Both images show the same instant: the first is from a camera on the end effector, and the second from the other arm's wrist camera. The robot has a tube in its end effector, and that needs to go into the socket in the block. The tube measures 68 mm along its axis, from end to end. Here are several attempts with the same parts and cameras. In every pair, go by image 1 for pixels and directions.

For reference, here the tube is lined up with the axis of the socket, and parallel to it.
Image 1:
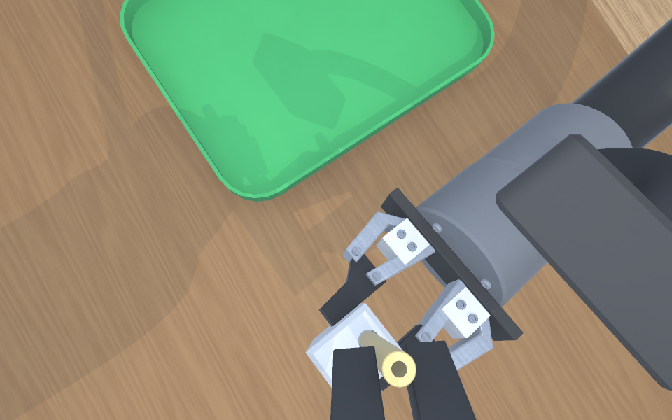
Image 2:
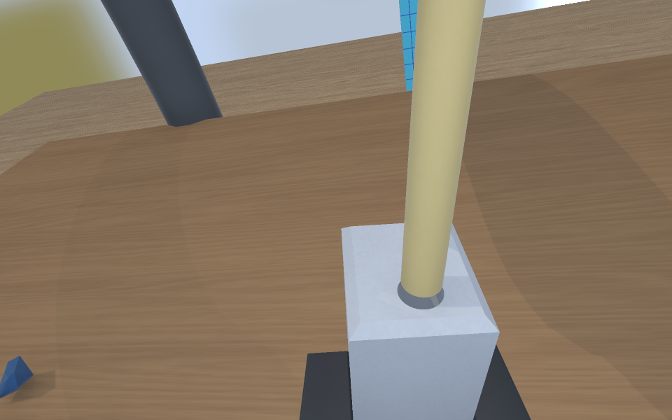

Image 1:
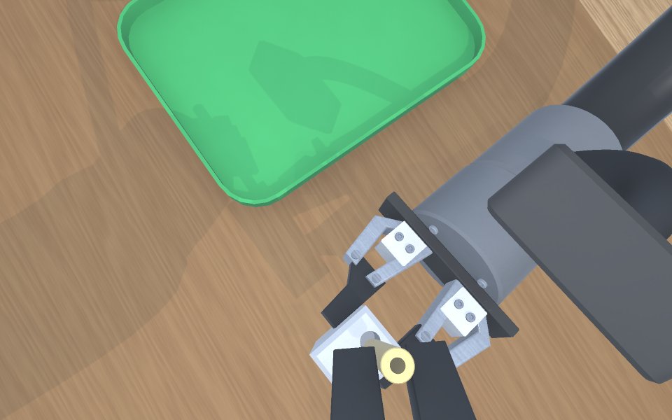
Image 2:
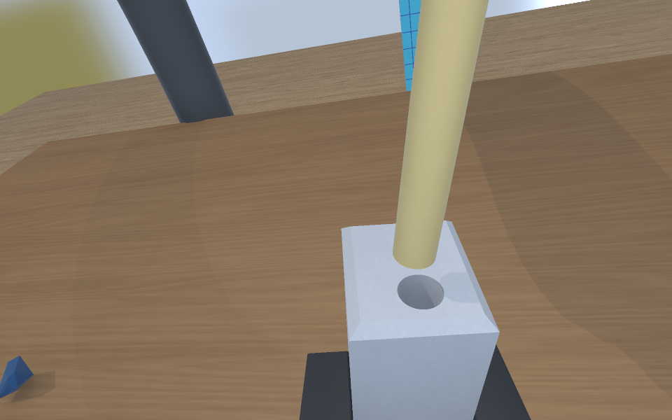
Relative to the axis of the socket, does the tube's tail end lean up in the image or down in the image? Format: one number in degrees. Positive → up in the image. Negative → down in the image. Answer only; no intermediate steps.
2.8
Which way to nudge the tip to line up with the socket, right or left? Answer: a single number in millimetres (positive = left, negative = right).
0
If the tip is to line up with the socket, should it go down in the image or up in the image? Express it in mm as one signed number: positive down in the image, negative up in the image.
-2
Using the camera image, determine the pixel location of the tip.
(372, 348)
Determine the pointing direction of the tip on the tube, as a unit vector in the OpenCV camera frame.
[0.01, 0.28, 0.96]
